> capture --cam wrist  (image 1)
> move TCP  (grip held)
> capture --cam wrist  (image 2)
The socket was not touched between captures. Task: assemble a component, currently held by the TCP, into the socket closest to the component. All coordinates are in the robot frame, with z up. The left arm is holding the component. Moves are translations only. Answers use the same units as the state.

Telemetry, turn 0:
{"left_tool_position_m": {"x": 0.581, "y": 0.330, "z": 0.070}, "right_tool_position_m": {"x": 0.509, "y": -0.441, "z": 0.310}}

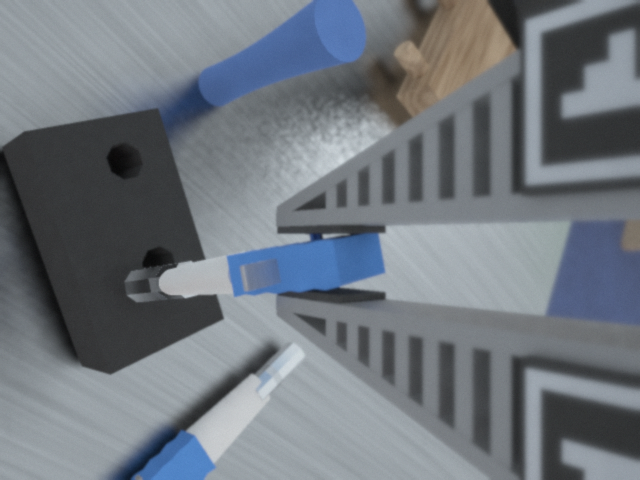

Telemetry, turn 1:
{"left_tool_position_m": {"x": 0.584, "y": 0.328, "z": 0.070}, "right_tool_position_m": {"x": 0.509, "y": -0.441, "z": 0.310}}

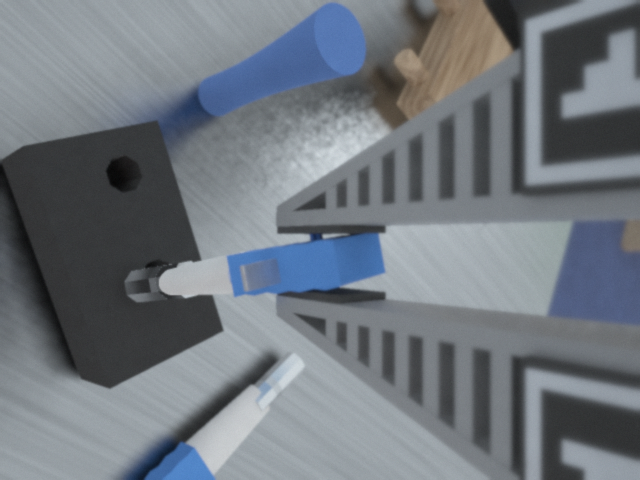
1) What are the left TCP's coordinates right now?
{"x": 0.584, "y": 0.328, "z": 0.070}
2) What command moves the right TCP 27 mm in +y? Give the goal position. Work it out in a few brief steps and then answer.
Now at {"x": 0.509, "y": -0.441, "z": 0.310}
Move by {"x": 0.000, "y": 0.027, "z": 0.000}
x: 0.509 + 0.000 = 0.509
y: -0.441 + 0.027 = -0.414
z: 0.310 + 0.000 = 0.310
Final answer: {"x": 0.509, "y": -0.414, "z": 0.310}
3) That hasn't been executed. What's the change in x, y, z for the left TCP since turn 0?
{"x": 0.003, "y": -0.002, "z": 0.000}
